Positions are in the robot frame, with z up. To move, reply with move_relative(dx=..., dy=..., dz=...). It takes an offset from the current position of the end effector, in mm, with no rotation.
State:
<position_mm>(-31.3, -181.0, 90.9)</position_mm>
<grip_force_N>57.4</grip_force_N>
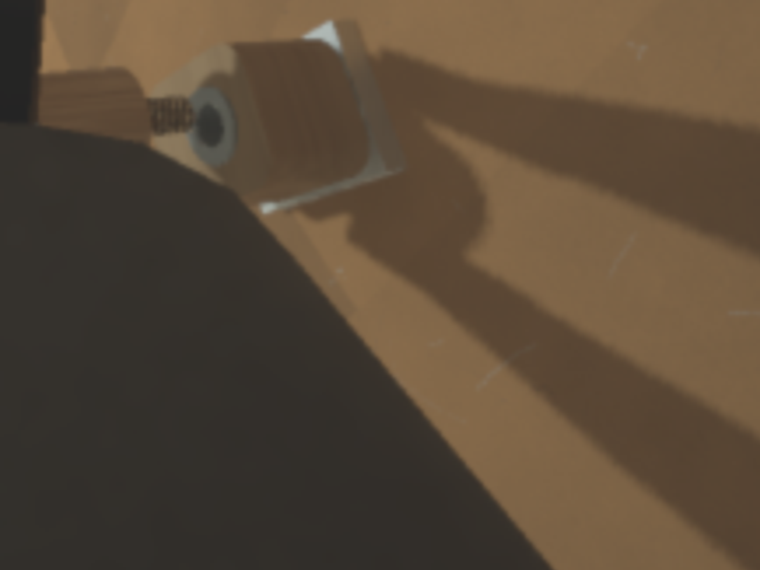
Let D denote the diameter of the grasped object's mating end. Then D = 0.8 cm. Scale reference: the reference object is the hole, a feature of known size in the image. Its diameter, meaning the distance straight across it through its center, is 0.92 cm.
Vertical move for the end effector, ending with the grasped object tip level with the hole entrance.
move_relative(dx=0.0, dy=0.0, dz=-5.7)
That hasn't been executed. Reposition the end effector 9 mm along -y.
move_relative(dx=0.0, dy=-9.0, dz=0.0)
